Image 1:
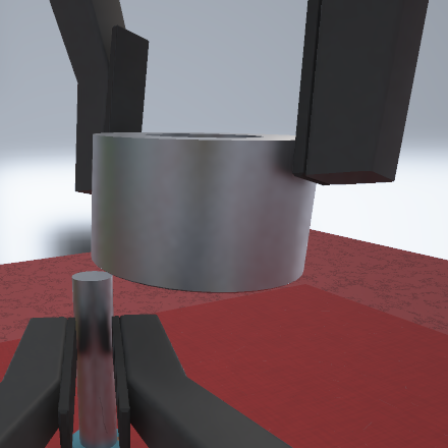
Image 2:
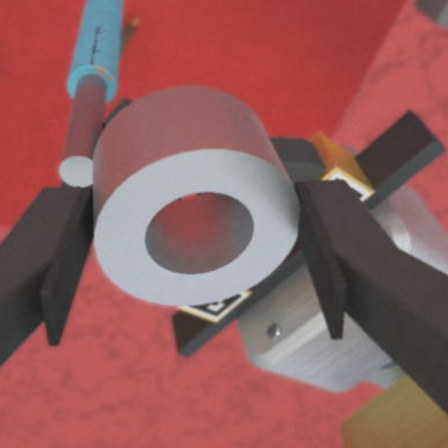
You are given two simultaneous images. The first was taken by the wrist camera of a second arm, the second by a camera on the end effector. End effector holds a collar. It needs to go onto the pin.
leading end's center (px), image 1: x=192, y=258
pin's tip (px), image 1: x=92, y=275
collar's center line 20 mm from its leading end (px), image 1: x=201, y=146
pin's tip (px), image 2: x=79, y=171
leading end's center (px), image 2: x=182, y=163
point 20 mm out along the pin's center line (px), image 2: x=69, y=234
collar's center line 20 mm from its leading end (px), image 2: x=198, y=228
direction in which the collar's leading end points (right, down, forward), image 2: [-0.17, -0.55, 0.82]
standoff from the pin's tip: 6.1 mm
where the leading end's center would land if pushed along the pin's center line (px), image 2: x=180, y=147
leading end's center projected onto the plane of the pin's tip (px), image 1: x=192, y=291
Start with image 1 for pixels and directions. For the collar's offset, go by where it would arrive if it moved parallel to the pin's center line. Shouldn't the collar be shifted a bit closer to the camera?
No
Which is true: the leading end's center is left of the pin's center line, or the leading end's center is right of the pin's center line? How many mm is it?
right, 19.8 mm
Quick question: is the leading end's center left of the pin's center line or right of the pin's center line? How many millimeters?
right, 19.8 mm
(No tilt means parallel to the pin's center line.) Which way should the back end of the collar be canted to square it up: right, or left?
It should be canted left.
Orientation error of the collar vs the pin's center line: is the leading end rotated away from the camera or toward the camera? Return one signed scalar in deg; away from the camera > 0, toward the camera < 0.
3
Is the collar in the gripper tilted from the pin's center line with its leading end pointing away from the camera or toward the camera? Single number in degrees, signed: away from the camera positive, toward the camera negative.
3
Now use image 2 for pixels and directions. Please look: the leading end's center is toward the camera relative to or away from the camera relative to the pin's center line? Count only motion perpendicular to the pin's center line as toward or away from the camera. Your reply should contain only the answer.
toward
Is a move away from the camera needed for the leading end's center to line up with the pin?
yes
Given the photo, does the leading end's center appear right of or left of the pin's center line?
right
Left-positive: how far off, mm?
-22.1 mm
